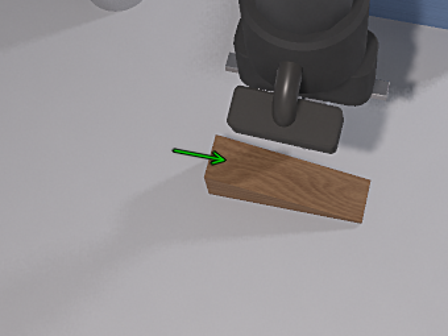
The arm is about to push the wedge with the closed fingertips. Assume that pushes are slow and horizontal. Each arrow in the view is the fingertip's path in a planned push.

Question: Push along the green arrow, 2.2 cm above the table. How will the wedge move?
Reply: It slides along with almost no turn.

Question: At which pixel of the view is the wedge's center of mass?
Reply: (268, 178)
